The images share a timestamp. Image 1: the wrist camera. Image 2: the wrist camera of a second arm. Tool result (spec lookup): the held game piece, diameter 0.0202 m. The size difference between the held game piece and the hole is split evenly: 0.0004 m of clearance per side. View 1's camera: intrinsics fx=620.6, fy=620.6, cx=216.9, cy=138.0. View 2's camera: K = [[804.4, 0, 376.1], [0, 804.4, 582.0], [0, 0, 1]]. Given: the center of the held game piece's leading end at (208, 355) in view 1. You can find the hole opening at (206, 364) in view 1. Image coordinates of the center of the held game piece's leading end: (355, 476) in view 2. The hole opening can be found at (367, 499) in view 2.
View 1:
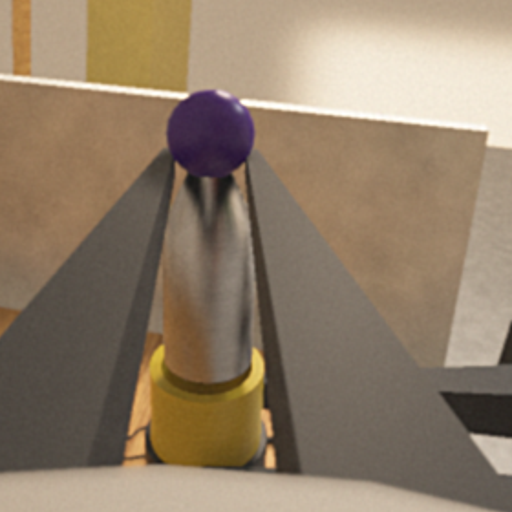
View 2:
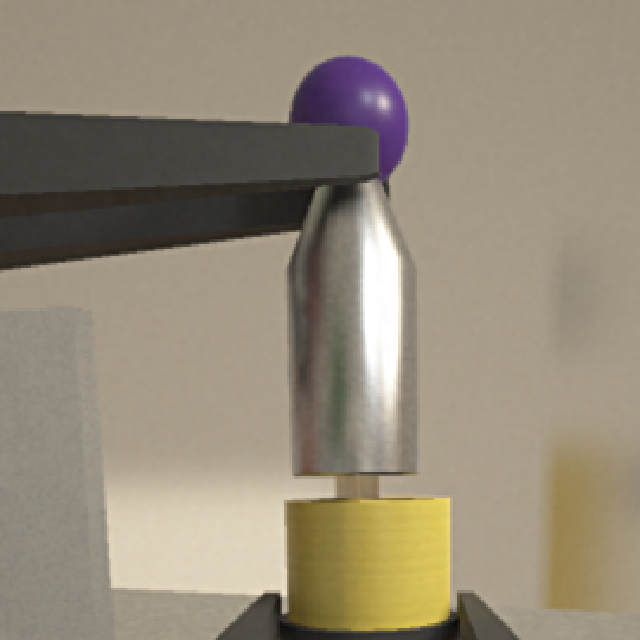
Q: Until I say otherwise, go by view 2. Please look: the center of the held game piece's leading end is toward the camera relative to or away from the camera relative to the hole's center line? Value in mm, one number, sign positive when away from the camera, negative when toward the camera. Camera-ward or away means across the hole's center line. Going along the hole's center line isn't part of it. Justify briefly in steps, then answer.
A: View 2: leading end at (355, 476), hole at (367, 499)
View 1: leading end at (208, 355), hole at (206, 364)
Let g be the gap along the axis, d the offset away from view 2's camera, and s the offset to the right in view 2
s ≈ -1.8 mm
In view 2 it looks 3.6 mm out along the axis: 1.0 g + 0.02 d = 3.6
In view 1 it looks 0.3 mm across the axis (right is positive): -0.99 d - 0.11 s = 0.3
Solving: g = 3.6 mm, d = -0.1 mm
Answer: -0.1
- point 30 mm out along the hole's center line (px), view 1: (208, 244)
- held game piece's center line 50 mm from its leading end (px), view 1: (210, 142)
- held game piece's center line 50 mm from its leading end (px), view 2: (349, 140)
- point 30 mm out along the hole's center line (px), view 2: (364, 303)
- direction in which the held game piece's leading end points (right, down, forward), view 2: [0.02, 0.99, 0.12]
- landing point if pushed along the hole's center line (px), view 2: (355, 499)
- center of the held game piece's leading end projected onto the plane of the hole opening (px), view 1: (207, 369)
